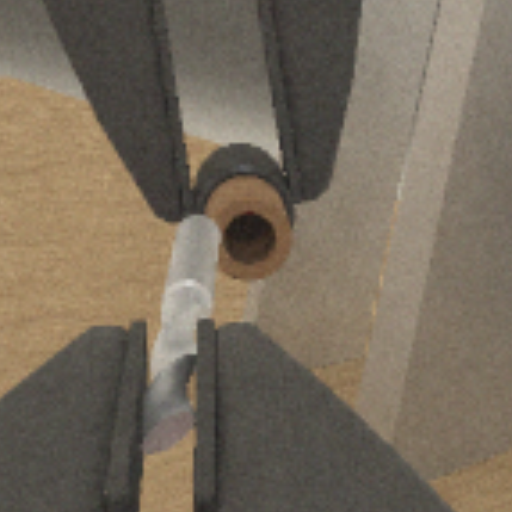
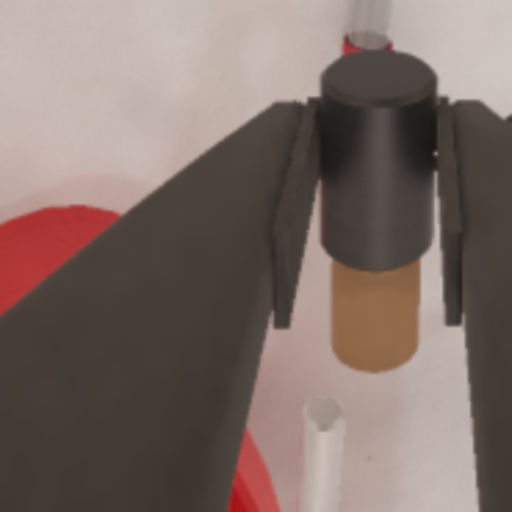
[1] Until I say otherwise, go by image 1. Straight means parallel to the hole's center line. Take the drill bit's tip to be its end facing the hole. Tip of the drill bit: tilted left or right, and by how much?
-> Right by 2.9°
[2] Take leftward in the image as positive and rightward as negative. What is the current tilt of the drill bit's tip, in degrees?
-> -2.9°
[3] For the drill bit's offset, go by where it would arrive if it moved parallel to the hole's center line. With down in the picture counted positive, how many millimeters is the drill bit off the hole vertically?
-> -2.2 mm
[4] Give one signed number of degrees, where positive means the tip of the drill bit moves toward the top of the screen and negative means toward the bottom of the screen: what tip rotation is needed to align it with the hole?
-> -4.9
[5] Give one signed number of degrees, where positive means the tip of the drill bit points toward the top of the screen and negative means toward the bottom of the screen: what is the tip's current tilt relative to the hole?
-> 4.9
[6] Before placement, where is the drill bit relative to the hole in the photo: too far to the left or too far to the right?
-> It's too far to the left.
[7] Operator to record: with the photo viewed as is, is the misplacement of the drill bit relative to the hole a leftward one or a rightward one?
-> Leftward
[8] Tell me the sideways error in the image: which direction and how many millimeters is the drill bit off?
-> Left, 6.7 mm
